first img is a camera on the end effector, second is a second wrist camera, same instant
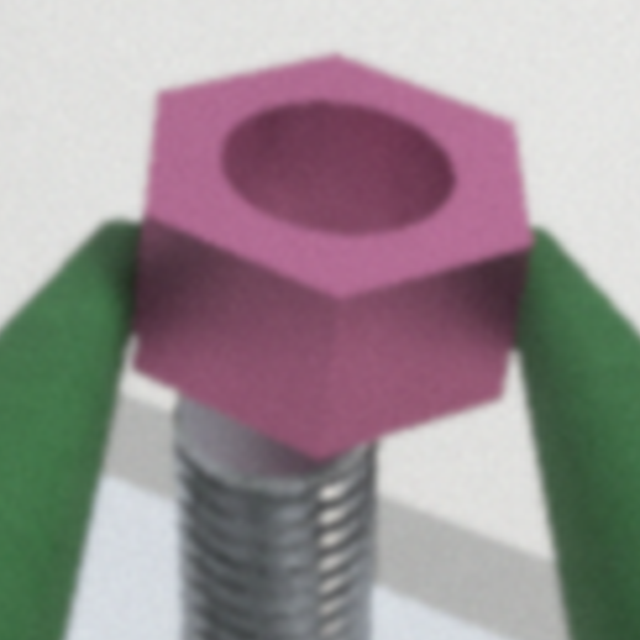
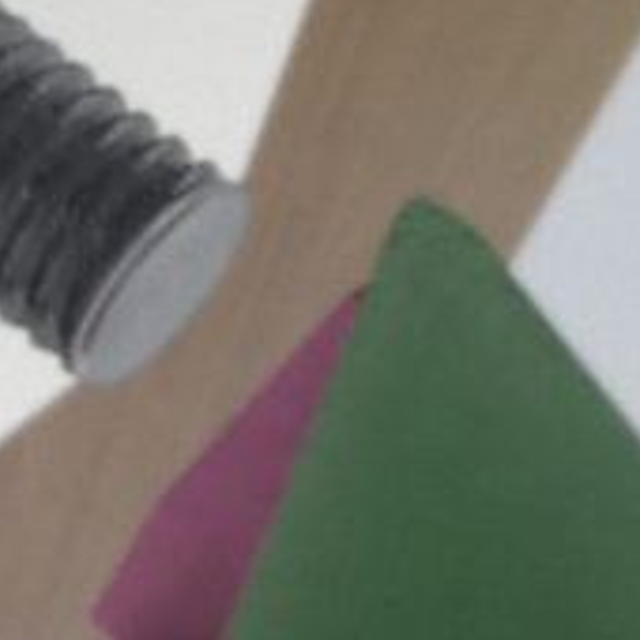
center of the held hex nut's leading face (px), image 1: (317, 321)
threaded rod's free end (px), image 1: (276, 406)
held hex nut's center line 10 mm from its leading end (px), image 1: (329, 231)
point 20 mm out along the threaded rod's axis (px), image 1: (276, 240)
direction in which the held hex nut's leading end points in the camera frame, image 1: [-0.10, 0.83, 0.54]
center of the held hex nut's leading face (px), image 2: (258, 425)
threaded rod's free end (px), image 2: (169, 288)
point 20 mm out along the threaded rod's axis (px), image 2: (375, 448)
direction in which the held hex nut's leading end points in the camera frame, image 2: [-0.75, -0.65, 0.04]
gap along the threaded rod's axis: 12 mm
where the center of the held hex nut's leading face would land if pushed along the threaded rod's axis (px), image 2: (136, 330)
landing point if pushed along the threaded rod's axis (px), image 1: (316, 418)

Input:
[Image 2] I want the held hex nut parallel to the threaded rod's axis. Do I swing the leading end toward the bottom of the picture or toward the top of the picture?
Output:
down

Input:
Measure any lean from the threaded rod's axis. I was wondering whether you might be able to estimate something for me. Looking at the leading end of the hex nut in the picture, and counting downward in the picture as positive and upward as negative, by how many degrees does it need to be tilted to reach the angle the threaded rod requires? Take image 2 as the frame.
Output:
+3°

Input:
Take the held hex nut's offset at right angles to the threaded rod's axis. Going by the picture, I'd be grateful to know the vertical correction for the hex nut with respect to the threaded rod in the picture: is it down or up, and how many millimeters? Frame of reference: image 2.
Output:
Up, 4 mm

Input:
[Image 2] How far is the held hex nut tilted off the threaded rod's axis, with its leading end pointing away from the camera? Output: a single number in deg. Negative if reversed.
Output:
-5

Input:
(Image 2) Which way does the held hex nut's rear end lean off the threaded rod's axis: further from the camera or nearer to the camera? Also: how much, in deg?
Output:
further, 5 deg
